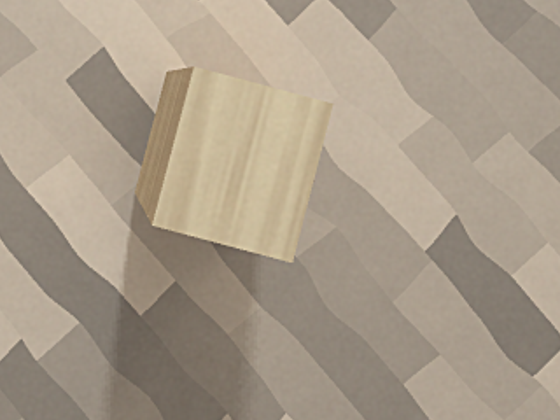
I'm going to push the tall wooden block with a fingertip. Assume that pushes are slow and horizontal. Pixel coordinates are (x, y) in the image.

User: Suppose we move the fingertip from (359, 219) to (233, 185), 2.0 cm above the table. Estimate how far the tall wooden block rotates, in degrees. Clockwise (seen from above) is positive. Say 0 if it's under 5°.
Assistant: 15

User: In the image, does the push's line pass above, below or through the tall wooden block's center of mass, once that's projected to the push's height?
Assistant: Below it

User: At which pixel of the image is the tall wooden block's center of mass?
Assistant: (220, 154)
